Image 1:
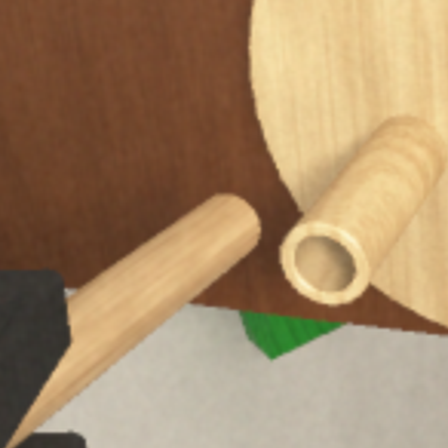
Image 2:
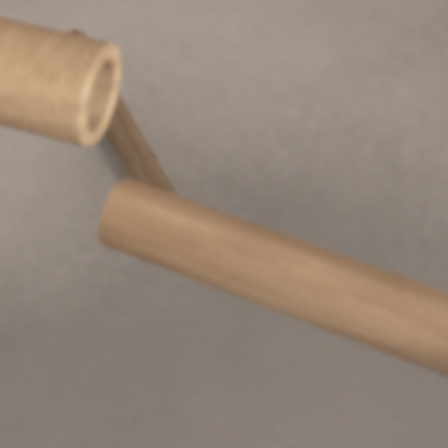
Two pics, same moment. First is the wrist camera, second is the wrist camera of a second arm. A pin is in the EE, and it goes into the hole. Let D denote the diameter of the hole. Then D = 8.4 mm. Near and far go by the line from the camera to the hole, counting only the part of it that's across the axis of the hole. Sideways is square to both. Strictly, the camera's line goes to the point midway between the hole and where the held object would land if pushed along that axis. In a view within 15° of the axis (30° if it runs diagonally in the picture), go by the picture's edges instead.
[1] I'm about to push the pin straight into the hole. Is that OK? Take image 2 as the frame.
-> No. Tilt the pin's tail end 4 degrees up in the image and 7 degrees farther from the camera, pivoting on its leading end. Move the pin 12.3 mm up in the image. Then guide it straight in.
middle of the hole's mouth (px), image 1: (323, 265)
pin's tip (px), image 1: (229, 225)
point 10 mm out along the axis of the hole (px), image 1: (293, 305)
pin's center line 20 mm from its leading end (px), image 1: (151, 284)
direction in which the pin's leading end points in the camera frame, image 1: [0.20, -0.34, 0.92]
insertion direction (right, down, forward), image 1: [0.22, -0.47, 0.86]
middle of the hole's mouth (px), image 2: (102, 96)
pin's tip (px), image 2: (116, 212)
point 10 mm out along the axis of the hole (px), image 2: (186, 116)
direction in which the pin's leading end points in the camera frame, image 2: [-0.84, -0.33, 0.44]
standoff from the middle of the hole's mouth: 5.0 mm
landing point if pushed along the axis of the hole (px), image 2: (75, 201)
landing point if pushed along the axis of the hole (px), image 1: (246, 207)

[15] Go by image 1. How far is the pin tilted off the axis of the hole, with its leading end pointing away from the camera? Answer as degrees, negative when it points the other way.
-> +7

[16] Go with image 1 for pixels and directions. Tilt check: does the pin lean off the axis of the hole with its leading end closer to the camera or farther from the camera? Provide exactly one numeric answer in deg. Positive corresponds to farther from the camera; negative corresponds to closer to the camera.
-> +7
